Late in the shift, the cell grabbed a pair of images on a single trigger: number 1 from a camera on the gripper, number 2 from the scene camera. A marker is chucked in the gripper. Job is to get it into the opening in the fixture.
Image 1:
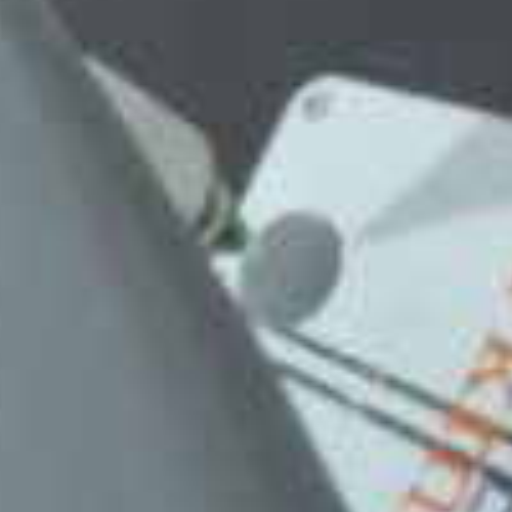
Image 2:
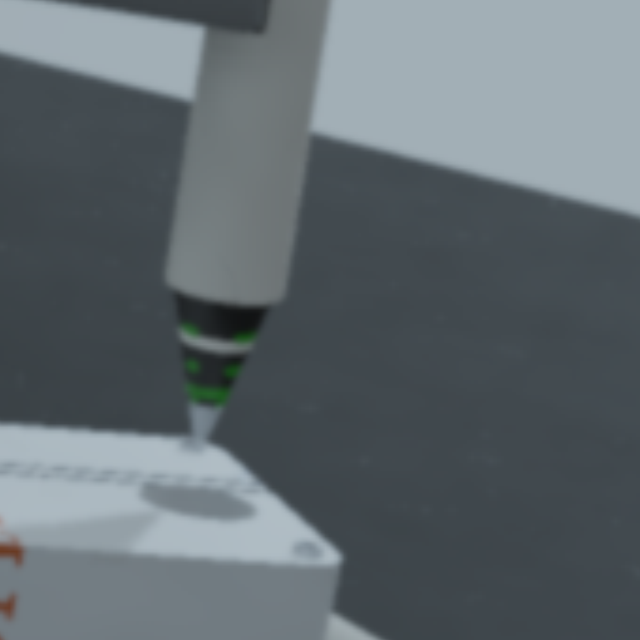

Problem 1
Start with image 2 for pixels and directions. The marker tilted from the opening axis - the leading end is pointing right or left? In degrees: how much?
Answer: 1° right
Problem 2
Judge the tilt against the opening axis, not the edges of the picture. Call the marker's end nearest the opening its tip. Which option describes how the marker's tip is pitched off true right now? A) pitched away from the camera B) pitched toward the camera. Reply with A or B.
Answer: A
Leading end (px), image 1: [257, 252]
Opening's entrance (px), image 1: [288, 269]
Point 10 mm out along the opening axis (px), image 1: [250, 249]
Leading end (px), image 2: [200, 440]
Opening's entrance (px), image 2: [197, 501]
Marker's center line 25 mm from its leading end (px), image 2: [224, 284]
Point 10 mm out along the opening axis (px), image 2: [208, 439]
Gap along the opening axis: 9.8 mm
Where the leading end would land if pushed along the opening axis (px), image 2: [189, 501]
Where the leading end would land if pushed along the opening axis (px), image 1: [295, 272]
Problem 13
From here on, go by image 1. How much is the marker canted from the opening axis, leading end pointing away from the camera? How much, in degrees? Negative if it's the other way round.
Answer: 2
